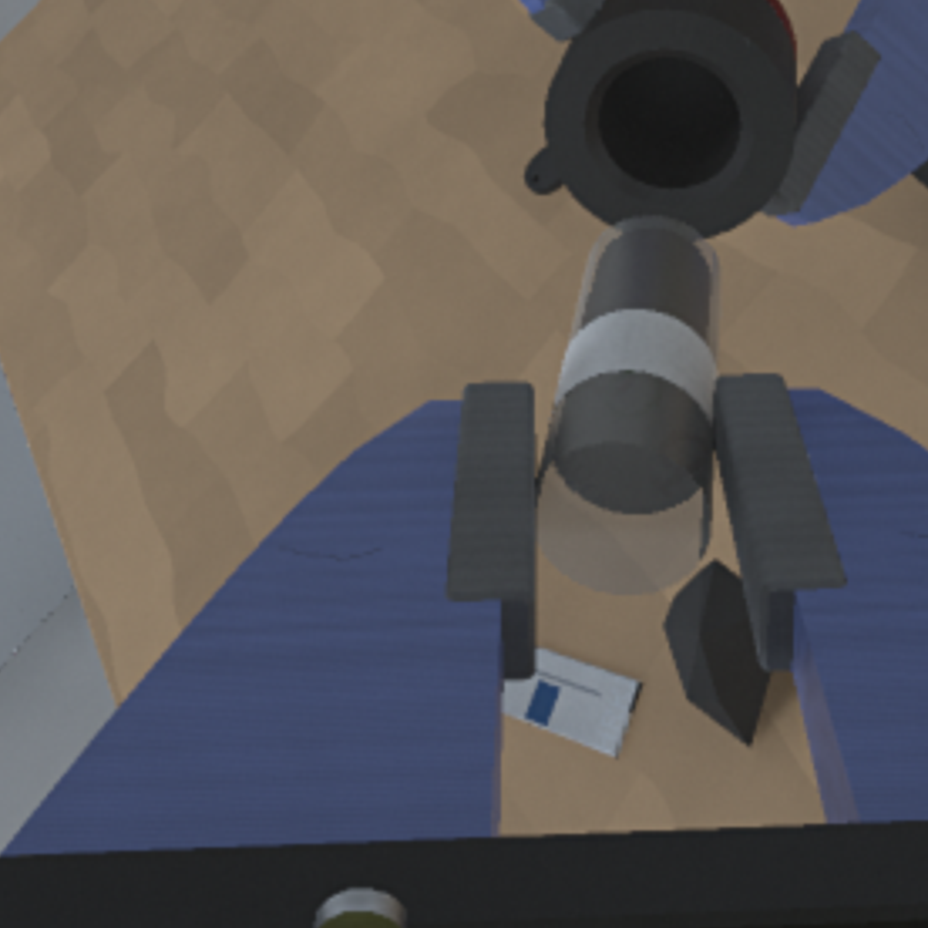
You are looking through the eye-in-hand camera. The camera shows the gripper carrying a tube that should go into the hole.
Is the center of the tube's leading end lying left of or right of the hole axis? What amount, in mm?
Right, 2 mm
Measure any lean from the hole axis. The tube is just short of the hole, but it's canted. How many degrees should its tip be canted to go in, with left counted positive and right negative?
-2.0°
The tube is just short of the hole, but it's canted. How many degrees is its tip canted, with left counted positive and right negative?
+2.0°
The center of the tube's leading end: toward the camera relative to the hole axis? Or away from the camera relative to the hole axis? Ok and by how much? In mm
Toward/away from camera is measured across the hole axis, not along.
Away, 6 mm
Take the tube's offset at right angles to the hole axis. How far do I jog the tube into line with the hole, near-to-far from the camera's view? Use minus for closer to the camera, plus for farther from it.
-6 mm
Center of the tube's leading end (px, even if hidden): [654, 272]
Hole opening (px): [667, 129]
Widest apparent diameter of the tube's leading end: 122 px
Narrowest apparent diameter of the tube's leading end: 108 px
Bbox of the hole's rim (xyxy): [596, 61, 740, 194]
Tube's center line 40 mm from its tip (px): [625, 485]
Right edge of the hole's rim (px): [738, 145]
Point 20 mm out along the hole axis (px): [652, 193]
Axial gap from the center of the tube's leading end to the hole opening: 28 mm
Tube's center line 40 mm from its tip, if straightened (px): [609, 486]
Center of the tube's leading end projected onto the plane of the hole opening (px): [675, 172]
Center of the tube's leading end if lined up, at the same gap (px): [645, 224]
